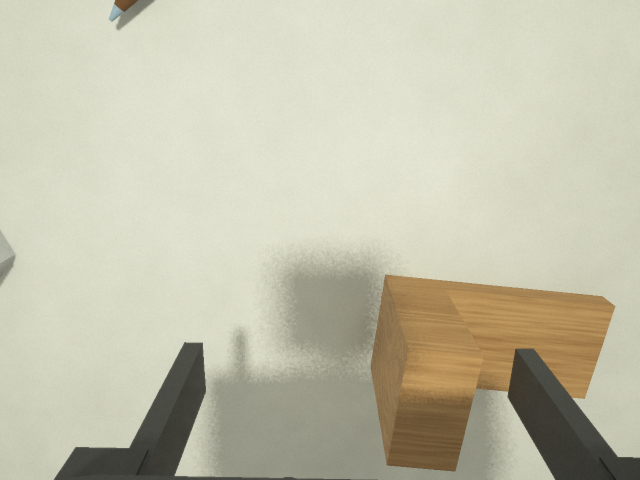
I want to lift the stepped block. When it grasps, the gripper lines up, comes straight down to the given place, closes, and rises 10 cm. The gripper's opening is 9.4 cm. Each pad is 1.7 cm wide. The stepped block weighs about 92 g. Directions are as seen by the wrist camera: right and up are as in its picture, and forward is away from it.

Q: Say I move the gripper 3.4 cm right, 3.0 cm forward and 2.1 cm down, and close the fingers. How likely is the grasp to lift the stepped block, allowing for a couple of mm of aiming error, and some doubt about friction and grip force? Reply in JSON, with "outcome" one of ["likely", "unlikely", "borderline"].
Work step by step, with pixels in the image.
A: Open fingertips: (315, 401) and (568, 406)
Their height above the table: 7.2 cm
Way in: clear.
Between the pads: nothing. They close 0.3 cm short of it.
Answer: {"outcome": "unlikely"}
